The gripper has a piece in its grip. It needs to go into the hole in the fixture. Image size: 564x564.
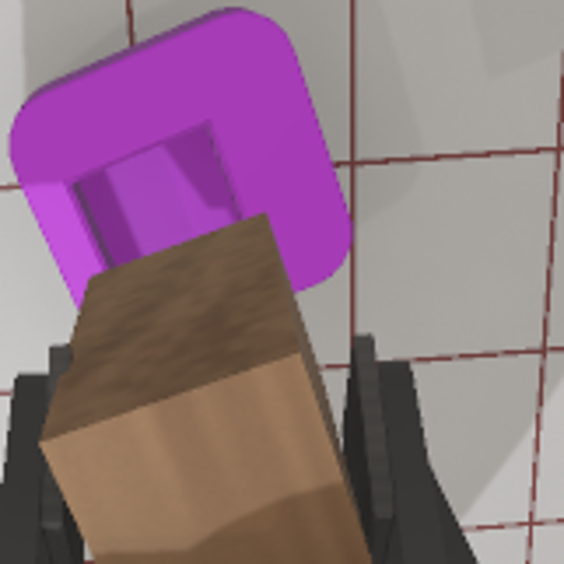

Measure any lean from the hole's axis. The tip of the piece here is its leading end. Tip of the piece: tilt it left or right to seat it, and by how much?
Left by 4°
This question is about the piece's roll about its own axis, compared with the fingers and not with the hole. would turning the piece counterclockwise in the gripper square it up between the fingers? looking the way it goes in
no
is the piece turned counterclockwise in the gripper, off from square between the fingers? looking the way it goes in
yes
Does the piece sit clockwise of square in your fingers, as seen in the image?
No
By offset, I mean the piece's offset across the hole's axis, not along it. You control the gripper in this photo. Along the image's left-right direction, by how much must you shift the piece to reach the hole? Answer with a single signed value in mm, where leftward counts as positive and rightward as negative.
+3 mm
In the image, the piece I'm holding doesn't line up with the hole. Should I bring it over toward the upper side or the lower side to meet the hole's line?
upper
